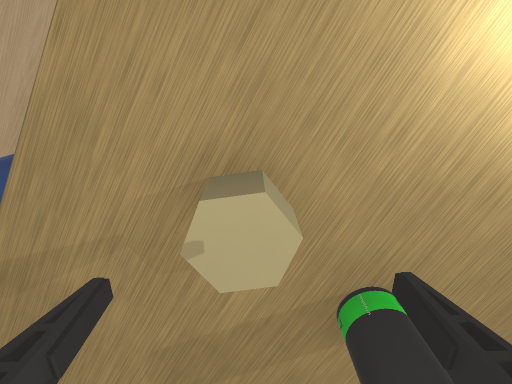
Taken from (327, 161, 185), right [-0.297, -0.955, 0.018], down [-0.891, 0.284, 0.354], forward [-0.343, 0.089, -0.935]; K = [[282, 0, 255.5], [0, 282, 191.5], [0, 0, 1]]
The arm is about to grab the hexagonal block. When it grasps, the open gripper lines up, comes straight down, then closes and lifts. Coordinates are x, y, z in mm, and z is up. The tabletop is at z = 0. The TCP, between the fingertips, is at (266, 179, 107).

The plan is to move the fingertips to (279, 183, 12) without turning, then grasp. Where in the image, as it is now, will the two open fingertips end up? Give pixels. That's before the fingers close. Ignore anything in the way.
(165, 172) and (314, 170)

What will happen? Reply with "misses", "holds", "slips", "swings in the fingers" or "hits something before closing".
slips

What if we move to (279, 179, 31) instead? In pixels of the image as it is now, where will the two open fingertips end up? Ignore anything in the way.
(163, 180) and (328, 178)

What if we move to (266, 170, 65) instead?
(171, 222) and (371, 219)
